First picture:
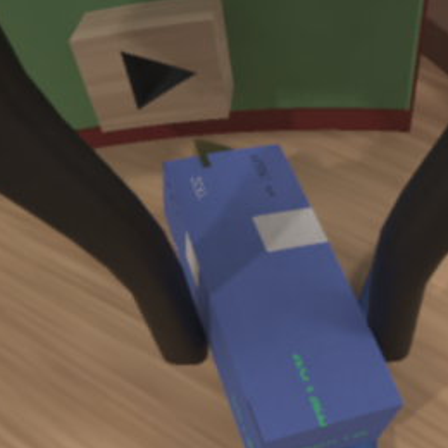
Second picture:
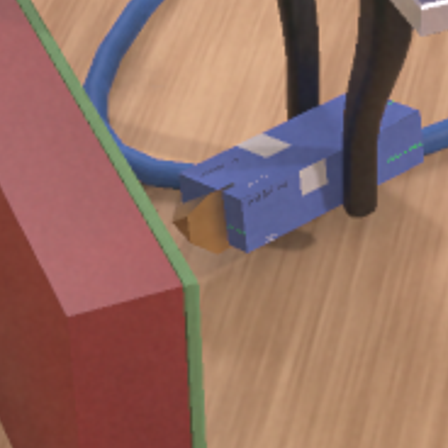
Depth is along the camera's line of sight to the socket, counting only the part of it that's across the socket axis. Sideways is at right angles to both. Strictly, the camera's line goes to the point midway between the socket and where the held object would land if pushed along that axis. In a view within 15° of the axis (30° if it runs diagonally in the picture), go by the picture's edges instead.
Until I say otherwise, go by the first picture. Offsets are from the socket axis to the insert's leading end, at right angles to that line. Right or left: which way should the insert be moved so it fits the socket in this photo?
left
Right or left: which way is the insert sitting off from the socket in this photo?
right
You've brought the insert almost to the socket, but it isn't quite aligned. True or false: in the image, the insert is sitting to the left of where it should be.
False
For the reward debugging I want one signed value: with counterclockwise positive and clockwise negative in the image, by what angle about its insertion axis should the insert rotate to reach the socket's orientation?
11°
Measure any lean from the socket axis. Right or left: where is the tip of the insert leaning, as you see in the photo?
left
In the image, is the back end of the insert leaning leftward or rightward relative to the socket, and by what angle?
Rightward, 21°
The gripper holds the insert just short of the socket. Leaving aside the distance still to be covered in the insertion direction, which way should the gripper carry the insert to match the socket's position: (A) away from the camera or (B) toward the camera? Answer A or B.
B
